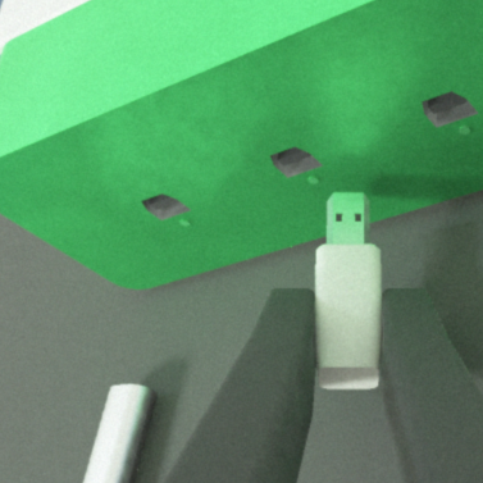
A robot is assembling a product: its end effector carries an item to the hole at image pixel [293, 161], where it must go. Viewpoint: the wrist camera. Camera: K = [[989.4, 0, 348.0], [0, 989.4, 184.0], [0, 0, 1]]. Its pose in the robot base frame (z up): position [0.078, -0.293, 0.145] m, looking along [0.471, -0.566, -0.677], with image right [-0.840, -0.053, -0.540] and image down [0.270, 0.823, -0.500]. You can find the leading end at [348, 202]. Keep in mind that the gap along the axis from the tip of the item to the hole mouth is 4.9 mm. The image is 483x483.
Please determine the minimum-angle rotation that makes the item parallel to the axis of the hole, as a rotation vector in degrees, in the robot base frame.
[2, 0, -2]
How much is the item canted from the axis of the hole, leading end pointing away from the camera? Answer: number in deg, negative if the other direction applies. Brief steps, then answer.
If it were straight, the item would be seen about 57° from end-on
It's seen about 57° from end-on
Its rear end leans 57 - 57 = 0°
Answer: 0
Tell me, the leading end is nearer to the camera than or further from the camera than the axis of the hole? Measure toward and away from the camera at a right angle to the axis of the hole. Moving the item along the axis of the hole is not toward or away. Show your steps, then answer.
Leading end at [348, 202], hole at [293, 161]
Gap along the axis ≈ 4.9 mm
Pushed straight in, it lands at [349, 181]
Its miss has a component of 14.9 px further from the camera
Scale that way ≈ 3.02 px/mm
Offset = 14.9 / 3.02 = 4.9 mm
Answer: Further
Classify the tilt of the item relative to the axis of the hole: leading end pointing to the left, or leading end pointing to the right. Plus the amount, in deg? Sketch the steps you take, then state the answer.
Leading end at [348, 202]
30 mm back along its center line: [348, 348]
If it were straight, that would be at [339, 346]
The difference has a component of 9.3 px to the right
At about 5.77 px/mm, that's 9.3 / 5.77 = 1.6 mm
Its rear end leans asin(1.6 / 30) = 3° that way, so its leading end points to the left
Answer: 3 deg left
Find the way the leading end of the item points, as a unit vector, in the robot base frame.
[0.04, -1.00, 0.04]
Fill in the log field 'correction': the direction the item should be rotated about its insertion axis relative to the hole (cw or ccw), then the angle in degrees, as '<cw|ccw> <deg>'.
ccw 33
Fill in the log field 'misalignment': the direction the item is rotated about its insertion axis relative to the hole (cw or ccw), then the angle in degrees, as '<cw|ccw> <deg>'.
cw 33
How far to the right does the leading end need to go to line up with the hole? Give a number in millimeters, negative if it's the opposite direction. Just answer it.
-10.9
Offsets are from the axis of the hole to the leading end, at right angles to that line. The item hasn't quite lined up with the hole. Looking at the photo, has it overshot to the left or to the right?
It has overshot to the right.
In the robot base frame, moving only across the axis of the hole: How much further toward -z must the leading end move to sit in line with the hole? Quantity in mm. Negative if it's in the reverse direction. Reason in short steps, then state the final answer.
Move to the right ≈ -10.9 mm, along [-0.80, 0.00, -0.60]
Move further from the camera ≈ -5.0 mm, along [0.60, 0.00, -0.80]
z: -10.9 × -0.6 + -5.0 × -0.8 = 10.5 mm
Answer: -10.5
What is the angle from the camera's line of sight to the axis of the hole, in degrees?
54
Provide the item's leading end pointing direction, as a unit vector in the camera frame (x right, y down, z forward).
[0.00, -0.83, 0.55]
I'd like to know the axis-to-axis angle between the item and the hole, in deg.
3
